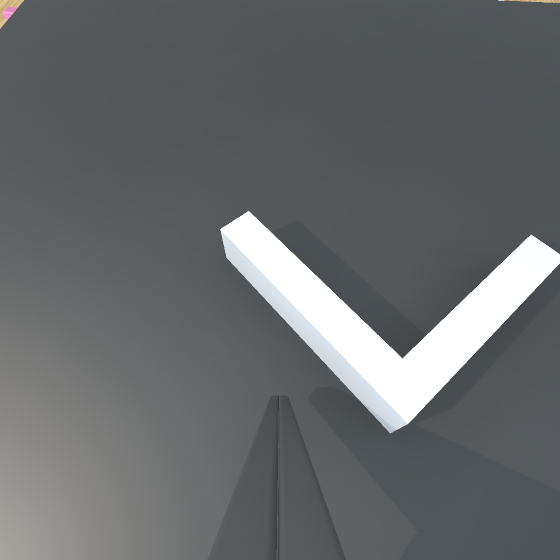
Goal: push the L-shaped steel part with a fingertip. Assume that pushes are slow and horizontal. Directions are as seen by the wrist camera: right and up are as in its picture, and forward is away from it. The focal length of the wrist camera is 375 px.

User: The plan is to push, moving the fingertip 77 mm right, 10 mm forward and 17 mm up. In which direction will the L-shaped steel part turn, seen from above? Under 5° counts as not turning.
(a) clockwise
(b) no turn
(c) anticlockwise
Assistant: c

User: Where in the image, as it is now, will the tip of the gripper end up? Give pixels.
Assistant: (448, 355)

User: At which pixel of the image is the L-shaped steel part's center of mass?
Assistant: (386, 314)
